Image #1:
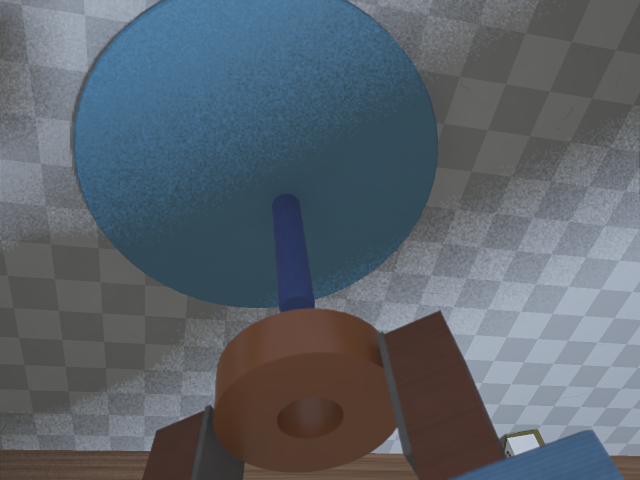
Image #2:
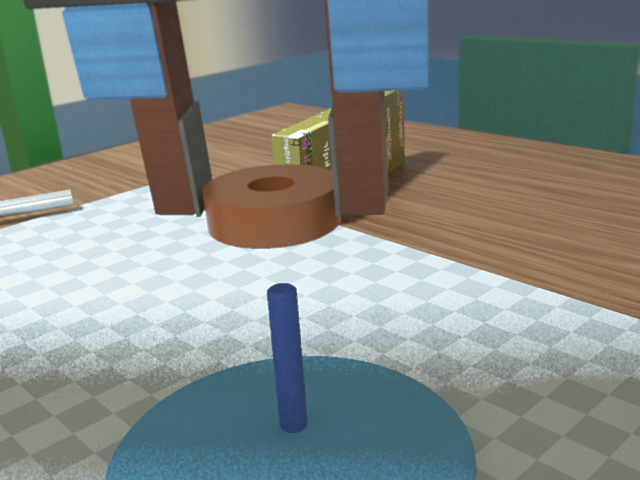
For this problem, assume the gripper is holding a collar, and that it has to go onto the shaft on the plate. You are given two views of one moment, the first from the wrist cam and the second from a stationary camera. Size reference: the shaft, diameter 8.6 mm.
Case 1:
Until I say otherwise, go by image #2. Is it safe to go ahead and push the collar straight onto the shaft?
Yes. It's lined up and straight, so slide it straight on.
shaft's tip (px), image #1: (297,307)
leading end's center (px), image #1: (305,372)
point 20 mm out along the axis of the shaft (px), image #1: (304,374)
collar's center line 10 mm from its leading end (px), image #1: (310,413)
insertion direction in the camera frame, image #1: [-0.11, -0.58, 0.81]
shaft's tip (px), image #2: (281,288)
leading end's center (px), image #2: (274,223)
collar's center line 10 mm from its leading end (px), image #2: (271,187)
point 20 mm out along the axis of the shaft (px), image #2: (275,221)
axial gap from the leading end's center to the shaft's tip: 19.5 mm
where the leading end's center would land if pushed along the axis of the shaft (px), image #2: (280,288)
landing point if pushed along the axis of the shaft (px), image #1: (298,307)
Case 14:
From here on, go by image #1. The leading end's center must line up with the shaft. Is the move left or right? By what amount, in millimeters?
left, 0.2 mm
